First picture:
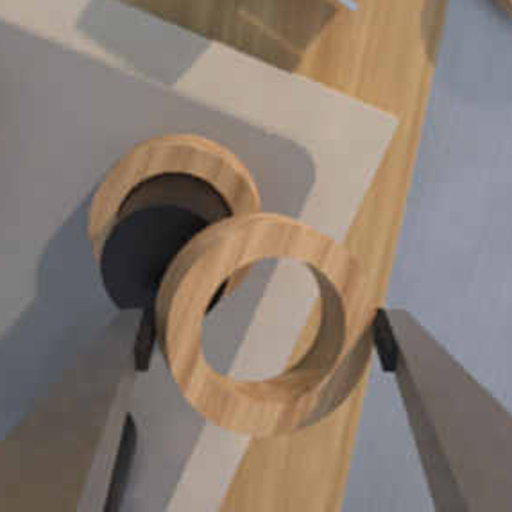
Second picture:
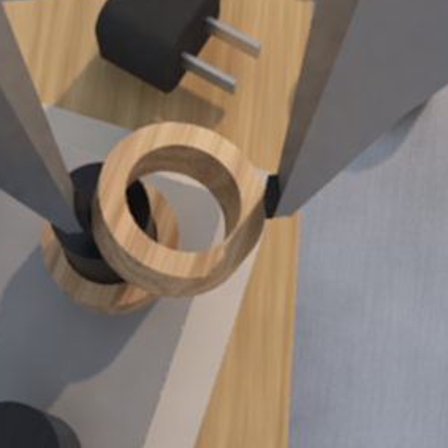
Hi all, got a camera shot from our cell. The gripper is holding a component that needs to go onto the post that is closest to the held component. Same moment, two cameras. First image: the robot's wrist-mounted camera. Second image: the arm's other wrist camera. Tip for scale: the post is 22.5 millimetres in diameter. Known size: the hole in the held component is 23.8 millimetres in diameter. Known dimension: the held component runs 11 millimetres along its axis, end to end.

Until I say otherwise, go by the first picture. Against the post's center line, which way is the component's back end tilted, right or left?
right
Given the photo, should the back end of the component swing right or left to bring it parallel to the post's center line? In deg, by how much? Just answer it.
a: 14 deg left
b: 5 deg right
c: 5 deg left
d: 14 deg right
a
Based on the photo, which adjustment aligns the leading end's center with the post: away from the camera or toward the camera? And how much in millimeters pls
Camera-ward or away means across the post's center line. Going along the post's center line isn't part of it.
3.9 mm toward
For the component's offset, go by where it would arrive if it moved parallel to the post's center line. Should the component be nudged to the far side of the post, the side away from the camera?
No
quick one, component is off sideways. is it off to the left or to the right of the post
to the right
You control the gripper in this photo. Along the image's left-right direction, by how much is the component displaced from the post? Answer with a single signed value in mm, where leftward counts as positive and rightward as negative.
-16.2 mm
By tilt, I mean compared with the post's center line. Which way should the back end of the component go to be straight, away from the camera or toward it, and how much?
Away from the camera, 9 degrees.
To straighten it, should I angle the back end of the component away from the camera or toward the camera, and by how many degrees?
Away from the camera, 9 degrees
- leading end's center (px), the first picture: [255, 312]
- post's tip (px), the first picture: [164, 267]
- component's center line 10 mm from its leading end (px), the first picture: [272, 328]
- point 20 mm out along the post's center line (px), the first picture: [152, 311]
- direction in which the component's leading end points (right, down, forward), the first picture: [-0.26, -0.11, 0.96]
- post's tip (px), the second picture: [99, 209]
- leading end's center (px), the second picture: [171, 221]
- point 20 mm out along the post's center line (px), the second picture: [87, 177]
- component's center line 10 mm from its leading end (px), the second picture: [182, 200]
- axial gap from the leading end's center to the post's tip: 6.1 mm
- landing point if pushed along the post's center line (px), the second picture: [171, 230]
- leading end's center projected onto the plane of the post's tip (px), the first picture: [254, 299]
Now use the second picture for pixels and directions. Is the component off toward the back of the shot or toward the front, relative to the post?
Toward the front
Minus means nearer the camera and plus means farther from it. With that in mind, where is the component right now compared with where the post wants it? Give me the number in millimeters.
-8.4 mm
